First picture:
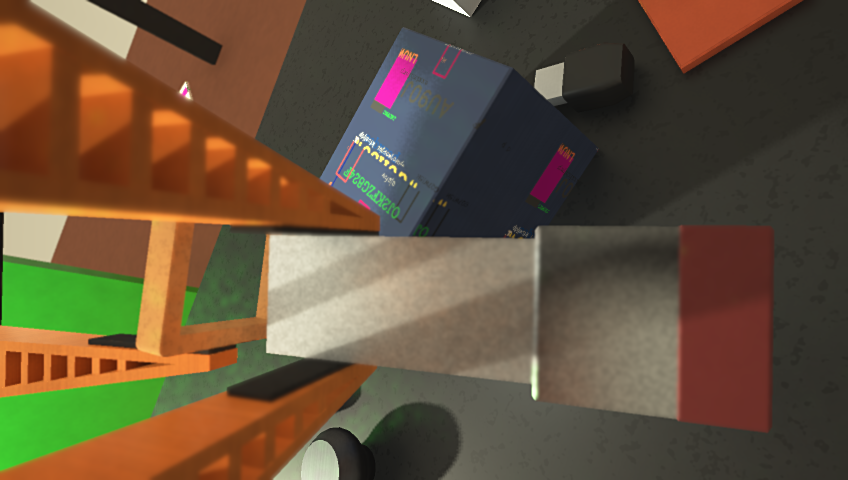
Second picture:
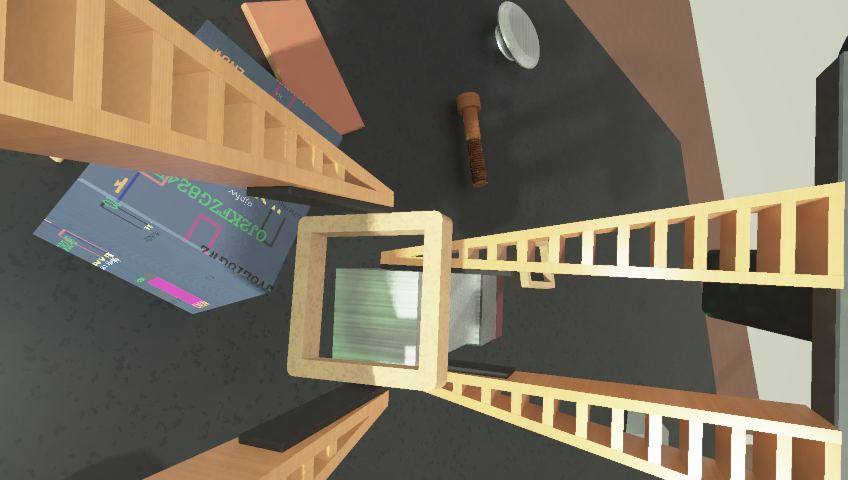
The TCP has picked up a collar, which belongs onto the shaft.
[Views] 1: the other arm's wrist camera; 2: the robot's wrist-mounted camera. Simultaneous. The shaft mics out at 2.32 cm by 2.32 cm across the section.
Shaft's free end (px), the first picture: (302, 289)
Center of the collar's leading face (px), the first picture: (242, 262)
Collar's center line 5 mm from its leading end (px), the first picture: (224, 259)
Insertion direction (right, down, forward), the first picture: [0.94, 0.02, -0.35]
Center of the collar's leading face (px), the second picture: (375, 297)
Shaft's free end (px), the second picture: (374, 316)
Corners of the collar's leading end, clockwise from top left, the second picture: (315, 221), (453, 216), (447, 388), (303, 372)
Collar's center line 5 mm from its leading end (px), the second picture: (364, 296)
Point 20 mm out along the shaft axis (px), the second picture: (330, 324)
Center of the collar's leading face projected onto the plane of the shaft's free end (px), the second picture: (396, 295)
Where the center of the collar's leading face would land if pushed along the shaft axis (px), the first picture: (286, 264)
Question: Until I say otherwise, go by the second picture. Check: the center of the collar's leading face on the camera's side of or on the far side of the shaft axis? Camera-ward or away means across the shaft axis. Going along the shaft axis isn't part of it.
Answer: Camera's side
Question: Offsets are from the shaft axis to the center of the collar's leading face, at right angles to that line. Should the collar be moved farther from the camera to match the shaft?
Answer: Yes
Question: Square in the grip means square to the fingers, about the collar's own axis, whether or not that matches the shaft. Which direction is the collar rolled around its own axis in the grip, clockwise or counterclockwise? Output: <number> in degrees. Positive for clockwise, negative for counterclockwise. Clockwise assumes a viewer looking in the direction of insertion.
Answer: -2
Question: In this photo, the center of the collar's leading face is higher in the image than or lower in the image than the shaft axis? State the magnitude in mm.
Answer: Higher, 4.3 mm
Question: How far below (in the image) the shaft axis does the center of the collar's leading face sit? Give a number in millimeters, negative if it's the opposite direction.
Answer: -4.3
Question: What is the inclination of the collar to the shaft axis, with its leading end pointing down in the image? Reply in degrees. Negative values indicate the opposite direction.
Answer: 6
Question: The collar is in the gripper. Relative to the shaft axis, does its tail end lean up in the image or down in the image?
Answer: Up
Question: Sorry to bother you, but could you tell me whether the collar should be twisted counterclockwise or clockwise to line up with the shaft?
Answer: Clockwise
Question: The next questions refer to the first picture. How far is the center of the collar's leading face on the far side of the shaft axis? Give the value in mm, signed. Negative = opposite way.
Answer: -6.4
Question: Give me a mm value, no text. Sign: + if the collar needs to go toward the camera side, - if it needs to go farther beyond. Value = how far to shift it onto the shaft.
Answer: -6.4
